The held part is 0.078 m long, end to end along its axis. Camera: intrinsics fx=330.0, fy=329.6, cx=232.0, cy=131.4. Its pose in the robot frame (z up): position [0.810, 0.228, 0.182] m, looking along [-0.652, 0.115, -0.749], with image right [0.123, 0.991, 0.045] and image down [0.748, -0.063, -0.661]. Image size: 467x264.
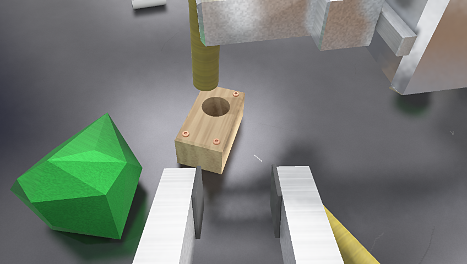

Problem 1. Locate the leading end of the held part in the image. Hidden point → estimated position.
(205, 81)
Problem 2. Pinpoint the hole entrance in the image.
(215, 106)
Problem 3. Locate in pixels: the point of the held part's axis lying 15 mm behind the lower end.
(205, 63)
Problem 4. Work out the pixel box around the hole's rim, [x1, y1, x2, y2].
[201, 96, 229, 116]
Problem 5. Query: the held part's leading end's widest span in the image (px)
26
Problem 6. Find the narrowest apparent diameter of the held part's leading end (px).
18
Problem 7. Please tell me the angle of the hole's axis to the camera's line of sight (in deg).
46
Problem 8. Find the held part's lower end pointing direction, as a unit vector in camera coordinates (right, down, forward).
[-0.06, 0.58, 0.81]
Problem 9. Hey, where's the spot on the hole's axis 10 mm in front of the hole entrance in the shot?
(216, 95)
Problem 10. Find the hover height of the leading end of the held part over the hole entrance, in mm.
22.3
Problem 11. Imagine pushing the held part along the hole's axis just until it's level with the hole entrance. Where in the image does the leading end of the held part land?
(206, 107)
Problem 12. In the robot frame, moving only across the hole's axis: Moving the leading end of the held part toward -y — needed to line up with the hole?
no
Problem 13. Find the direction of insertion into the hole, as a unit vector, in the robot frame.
[0.00, 0.00, -1.00]
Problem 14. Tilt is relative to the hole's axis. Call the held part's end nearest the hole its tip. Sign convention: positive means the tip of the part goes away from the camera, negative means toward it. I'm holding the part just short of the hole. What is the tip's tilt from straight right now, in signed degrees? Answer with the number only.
6
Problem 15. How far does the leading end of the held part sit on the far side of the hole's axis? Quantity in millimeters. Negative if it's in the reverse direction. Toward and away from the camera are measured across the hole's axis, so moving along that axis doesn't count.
-0.9
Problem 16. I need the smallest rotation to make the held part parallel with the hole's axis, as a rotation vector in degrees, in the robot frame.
[0, -6, 0]
